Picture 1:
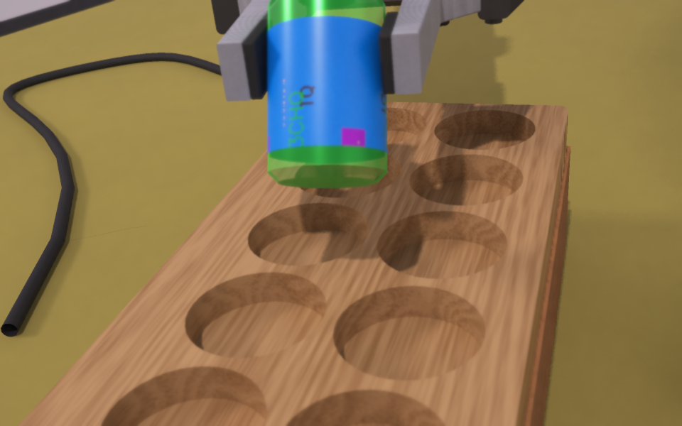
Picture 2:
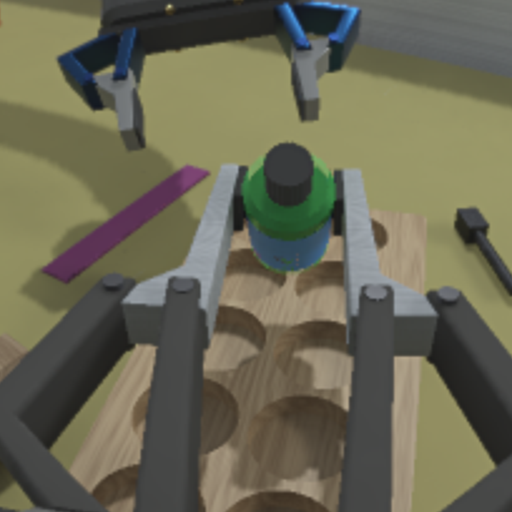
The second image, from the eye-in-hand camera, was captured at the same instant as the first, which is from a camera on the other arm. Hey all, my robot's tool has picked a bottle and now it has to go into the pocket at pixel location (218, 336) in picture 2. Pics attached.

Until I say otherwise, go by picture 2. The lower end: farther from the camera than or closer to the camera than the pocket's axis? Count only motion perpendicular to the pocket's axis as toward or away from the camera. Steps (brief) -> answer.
Picture 2: lower end at (289, 239), pocket at (218, 336)
Picture 1: lower end at (327, 182), pocket at (441, 242)
Let g be the gap along the axis, d the offset away from picture 2's camera, and s the offset to the right in picture 2
s ≈ 23.2 mm
In picture 2 it looks 28.2 mm out along the axis: 0.73 g + 0.69 d - 0.05 s = 28.2
In picture 1 it looks 13.0 mm out along the axis: 0.85 g - 0.52 d - 0.02 s = 13.0
Solving: g = 25.4 mm, d = 15.7 mm
Final answer: Farther
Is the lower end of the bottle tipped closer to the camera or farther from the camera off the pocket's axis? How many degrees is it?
34° farther
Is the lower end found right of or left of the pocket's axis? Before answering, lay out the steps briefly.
Lower end at (289, 239), pocket at (218, 336)
Gap along the axis ≈ 25.7 mm
Pushed straight in, it lands at (288, 302)
Its miss has a component of 71.4 px right
Scale that way ≈ 3.08 px/mm
Offset = 71.4 / 3.08 = 23.2 mm
Final answer: Right
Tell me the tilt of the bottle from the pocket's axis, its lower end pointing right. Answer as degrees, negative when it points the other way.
3
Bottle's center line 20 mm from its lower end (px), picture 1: (327, 86)
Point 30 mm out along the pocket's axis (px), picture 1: (436, 124)
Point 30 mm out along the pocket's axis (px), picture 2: (212, 260)
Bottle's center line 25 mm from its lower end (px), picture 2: (289, 207)
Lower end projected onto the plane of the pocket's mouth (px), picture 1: (340, 286)
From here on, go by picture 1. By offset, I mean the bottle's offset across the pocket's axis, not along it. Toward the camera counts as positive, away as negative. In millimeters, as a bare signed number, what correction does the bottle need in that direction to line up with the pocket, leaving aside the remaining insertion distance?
-15.2
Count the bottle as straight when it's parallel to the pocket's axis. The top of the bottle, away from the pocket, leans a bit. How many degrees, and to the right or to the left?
4° to the right
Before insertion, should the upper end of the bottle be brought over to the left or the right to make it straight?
left
